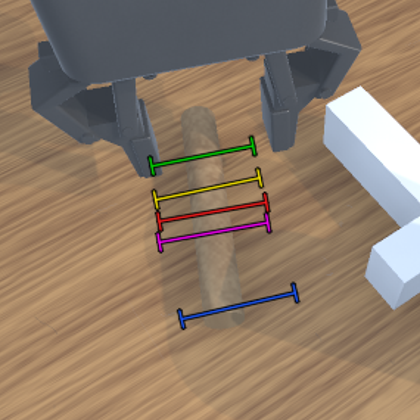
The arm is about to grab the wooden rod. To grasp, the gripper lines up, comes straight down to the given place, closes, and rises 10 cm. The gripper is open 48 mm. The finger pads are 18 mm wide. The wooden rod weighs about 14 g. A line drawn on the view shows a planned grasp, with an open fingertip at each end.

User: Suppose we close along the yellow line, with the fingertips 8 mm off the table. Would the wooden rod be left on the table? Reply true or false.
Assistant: false
